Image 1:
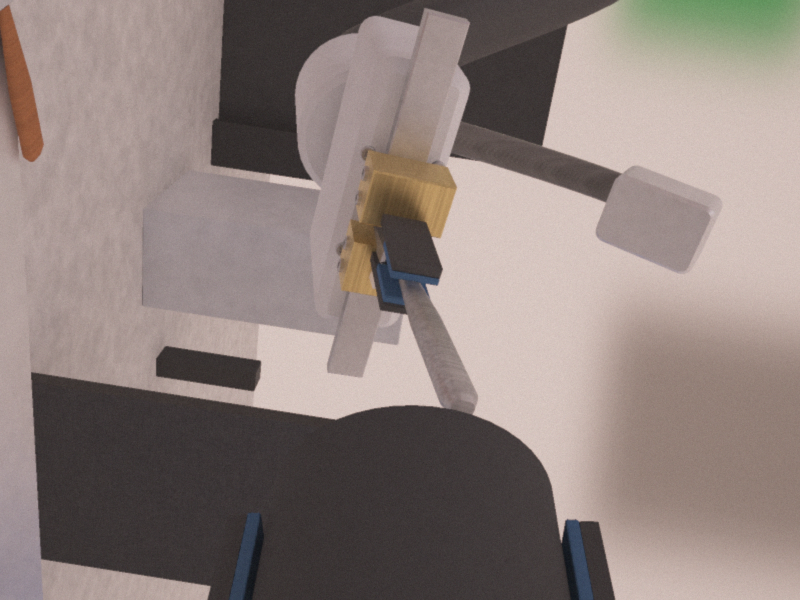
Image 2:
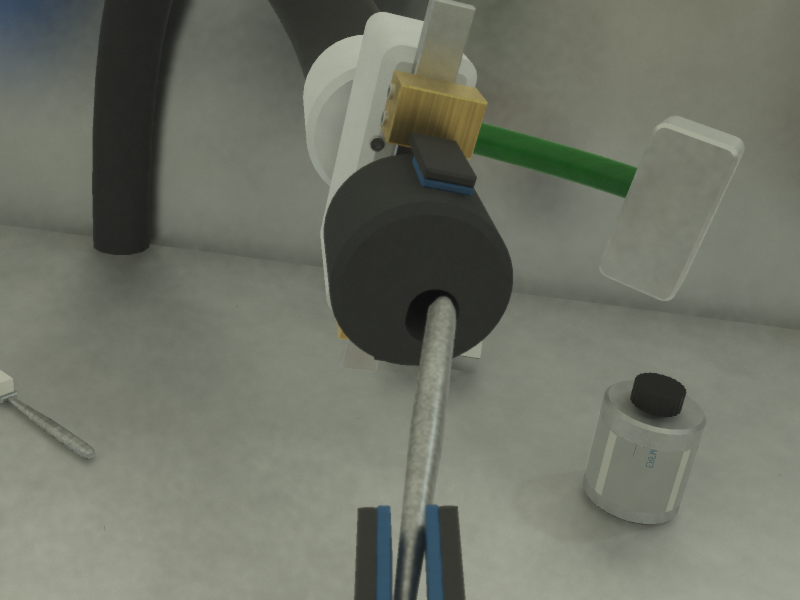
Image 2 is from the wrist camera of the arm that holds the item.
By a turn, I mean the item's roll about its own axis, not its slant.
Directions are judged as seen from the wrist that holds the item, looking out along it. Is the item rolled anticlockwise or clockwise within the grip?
anticlockwise
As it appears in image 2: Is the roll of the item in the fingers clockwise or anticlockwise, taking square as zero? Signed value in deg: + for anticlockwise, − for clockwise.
5
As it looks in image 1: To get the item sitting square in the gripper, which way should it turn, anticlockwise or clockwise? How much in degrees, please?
anticlockwise, 5 degrees
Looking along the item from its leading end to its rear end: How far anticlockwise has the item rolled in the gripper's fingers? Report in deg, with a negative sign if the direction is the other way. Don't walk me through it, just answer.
-5
